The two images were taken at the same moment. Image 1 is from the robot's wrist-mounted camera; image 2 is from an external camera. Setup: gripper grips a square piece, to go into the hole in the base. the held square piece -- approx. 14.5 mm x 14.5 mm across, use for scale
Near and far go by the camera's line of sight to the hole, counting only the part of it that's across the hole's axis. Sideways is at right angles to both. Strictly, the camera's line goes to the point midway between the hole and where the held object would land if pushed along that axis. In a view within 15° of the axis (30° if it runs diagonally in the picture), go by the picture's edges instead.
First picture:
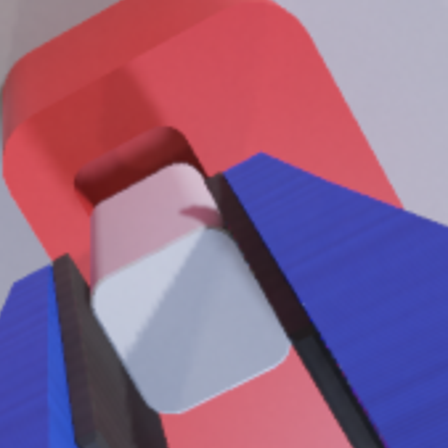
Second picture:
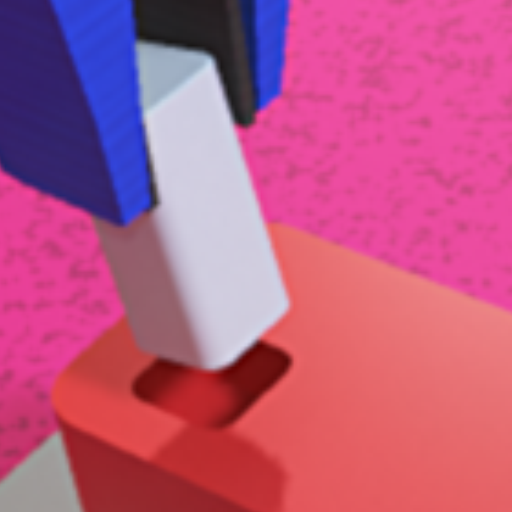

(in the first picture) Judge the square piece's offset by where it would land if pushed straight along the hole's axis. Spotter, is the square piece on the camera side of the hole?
No

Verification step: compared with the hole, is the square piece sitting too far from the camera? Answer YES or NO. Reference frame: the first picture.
YES

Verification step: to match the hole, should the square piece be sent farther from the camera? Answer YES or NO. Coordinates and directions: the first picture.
NO

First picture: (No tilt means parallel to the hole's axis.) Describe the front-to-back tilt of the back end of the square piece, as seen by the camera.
Leaning toward the camera
